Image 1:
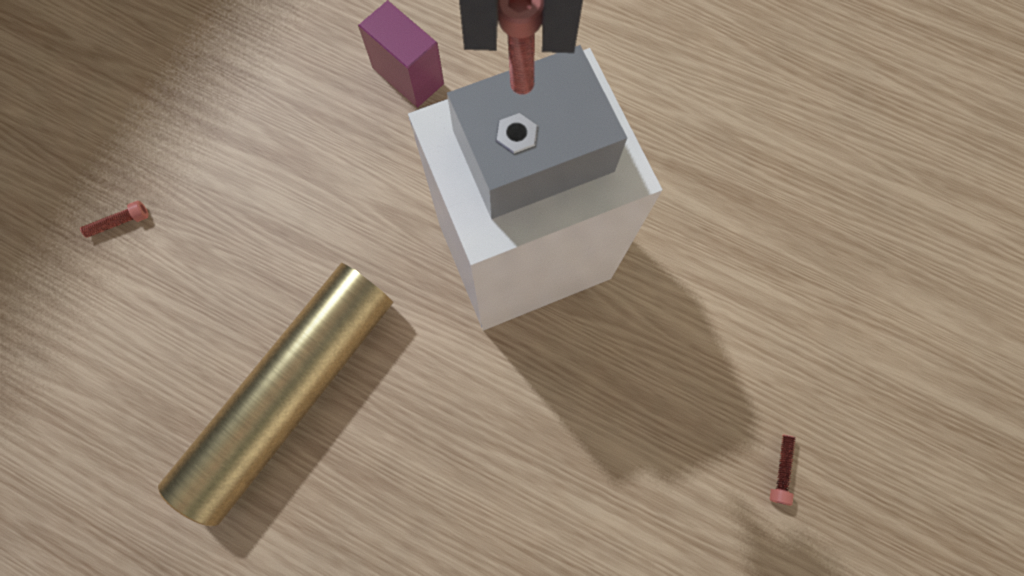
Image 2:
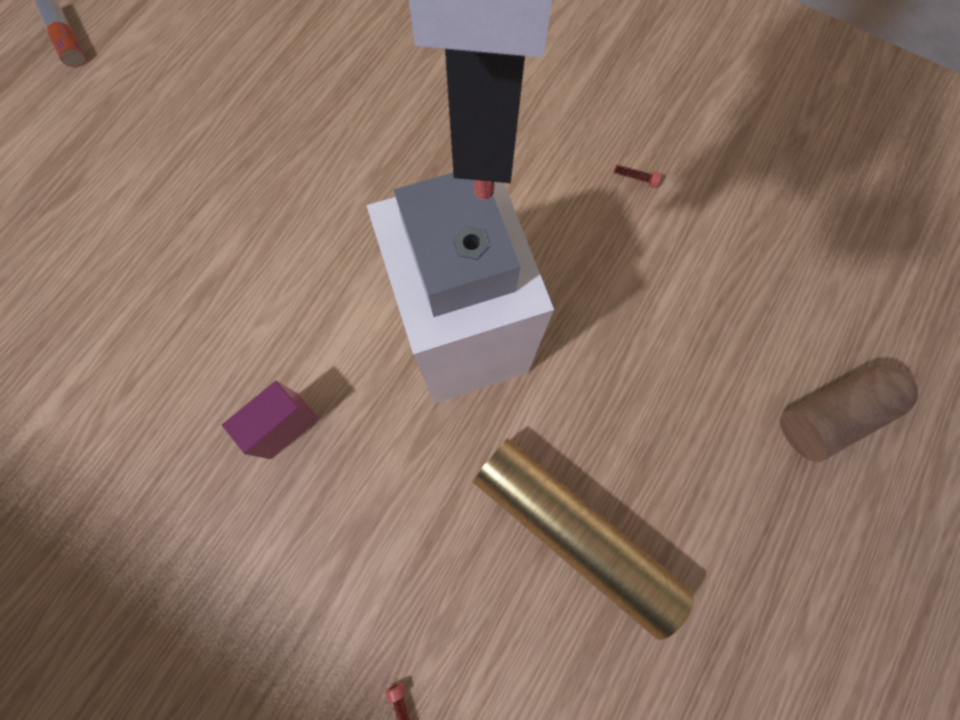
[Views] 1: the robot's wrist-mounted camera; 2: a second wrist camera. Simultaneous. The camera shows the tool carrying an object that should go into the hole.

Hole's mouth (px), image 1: [516, 132]
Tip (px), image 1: [522, 84]
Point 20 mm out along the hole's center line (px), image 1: [517, 94]
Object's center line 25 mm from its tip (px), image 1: [520, 16]
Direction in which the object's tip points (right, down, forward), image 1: [0.03, 0.25, 0.97]
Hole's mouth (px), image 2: [471, 241]
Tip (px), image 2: [484, 191]
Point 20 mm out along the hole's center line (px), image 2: [471, 211]
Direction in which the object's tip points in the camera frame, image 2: [-0.01, 0.22, 0.98]
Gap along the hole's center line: 31 mm
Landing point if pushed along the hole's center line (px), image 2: [482, 240]
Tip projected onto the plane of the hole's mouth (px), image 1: [519, 144]
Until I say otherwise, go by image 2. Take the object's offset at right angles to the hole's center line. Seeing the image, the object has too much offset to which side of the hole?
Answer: The right
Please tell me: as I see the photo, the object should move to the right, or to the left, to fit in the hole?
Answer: To the left
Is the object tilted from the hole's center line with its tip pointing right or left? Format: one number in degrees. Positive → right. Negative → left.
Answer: -0.1
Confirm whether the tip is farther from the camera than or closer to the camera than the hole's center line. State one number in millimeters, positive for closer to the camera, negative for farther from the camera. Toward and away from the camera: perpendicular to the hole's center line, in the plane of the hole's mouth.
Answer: -1
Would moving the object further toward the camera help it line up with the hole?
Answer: Yes
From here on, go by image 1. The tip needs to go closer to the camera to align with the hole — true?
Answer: No
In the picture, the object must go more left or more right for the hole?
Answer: More left
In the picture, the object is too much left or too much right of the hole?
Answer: Too much right
